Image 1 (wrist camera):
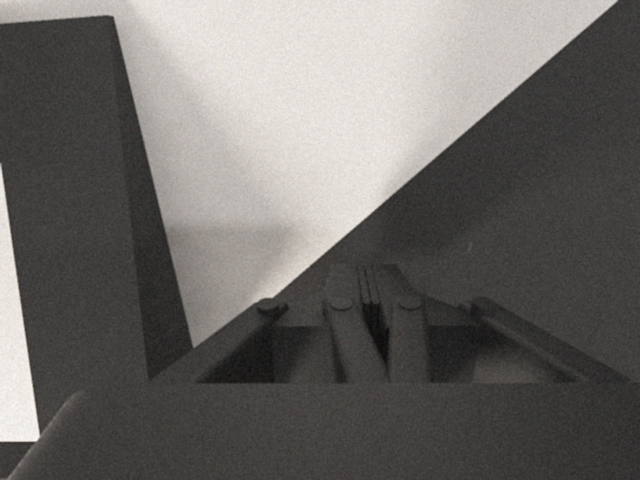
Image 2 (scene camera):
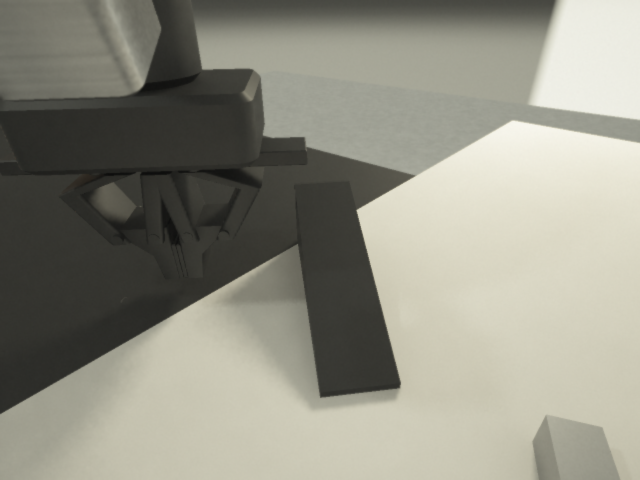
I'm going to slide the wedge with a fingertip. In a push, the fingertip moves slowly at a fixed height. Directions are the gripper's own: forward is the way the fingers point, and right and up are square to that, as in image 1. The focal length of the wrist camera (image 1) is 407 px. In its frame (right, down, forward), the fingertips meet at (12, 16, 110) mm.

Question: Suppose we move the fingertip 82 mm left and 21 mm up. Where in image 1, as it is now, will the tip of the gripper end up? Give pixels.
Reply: (41, 227)

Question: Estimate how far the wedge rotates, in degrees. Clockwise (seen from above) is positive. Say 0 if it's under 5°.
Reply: -40

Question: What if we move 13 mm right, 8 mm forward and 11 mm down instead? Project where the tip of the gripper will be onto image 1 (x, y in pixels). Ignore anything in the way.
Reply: (404, 313)
